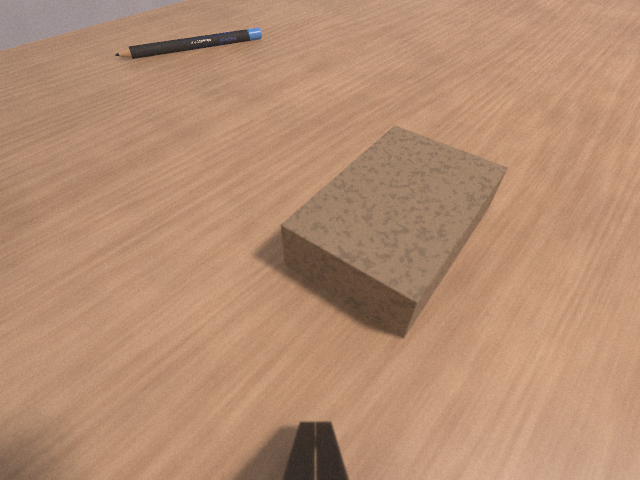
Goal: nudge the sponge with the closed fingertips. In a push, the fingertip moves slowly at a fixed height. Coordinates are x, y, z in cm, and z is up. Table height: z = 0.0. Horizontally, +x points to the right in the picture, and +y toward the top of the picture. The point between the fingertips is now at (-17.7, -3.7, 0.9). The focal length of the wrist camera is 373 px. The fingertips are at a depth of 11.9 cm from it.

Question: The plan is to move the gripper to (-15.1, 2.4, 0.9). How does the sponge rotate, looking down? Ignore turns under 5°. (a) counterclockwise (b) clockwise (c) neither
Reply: c

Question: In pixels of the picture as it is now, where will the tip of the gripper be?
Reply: (376, 275)

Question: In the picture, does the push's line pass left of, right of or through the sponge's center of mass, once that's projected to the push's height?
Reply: Through it

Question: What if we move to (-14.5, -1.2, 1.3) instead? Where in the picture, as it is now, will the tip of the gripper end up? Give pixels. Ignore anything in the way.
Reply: (404, 351)

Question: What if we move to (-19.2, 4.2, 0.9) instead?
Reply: (283, 242)
